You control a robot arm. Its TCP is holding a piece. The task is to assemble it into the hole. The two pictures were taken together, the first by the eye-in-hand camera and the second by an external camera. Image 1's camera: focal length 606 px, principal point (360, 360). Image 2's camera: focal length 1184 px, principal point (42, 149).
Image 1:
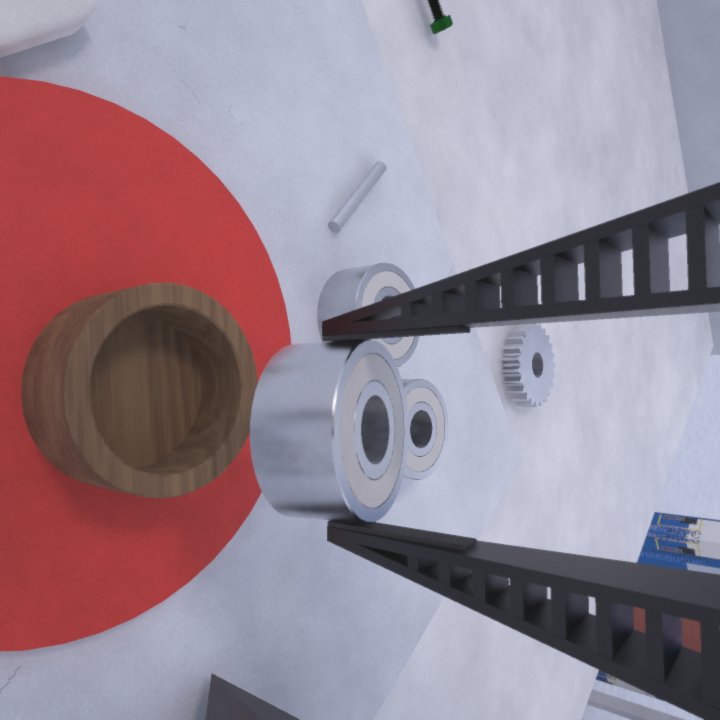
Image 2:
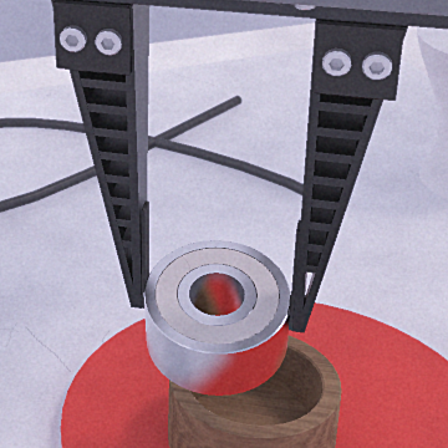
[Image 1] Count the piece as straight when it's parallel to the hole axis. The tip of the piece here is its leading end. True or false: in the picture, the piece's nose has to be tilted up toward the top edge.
True

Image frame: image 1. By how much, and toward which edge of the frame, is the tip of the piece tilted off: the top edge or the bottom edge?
2° toward the bottom edge

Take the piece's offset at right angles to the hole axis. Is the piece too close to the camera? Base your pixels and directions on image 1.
No.

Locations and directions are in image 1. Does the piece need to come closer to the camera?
Yes.

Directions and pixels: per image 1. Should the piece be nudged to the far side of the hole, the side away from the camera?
No

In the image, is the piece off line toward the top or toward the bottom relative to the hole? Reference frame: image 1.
Toward the bottom

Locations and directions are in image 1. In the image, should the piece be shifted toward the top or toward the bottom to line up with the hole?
Toward the top

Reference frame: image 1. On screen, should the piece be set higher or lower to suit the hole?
higher

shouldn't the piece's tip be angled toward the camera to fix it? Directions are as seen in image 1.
no

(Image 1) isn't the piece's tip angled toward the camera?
yes
